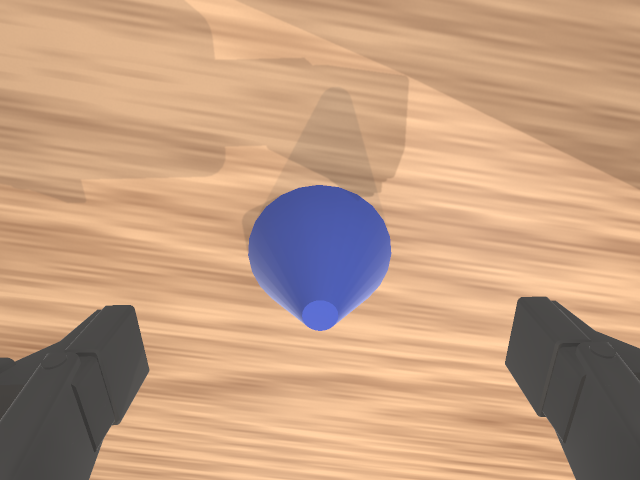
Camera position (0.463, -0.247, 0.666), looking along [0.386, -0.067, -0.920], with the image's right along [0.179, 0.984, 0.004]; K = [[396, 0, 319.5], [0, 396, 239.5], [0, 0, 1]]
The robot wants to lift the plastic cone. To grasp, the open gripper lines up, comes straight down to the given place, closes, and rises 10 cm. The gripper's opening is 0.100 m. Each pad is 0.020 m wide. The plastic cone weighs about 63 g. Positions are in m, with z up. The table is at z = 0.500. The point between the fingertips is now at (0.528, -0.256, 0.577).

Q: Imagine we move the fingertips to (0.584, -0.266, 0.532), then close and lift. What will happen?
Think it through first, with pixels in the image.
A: Open fingertips: (210, 381) and (440, 377)
Their height above the table: 0.032 m
Way in: clear.
Between the pads: nothing. They close 0.019 m to the side of it.
Answer: The fingers miss it, and close on air.
